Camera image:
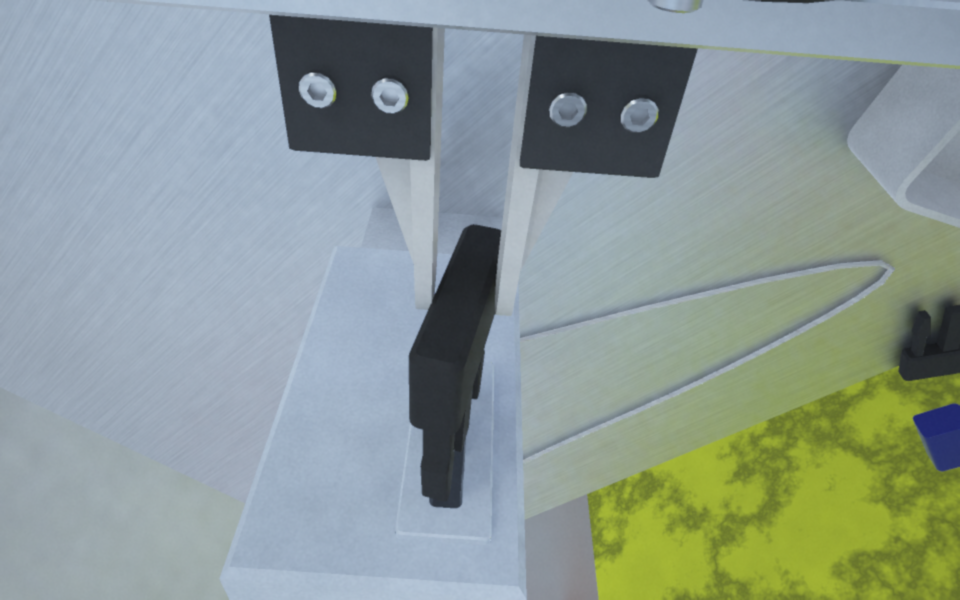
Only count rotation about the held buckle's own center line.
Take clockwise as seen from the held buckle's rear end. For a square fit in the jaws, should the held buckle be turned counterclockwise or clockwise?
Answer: counterclockwise
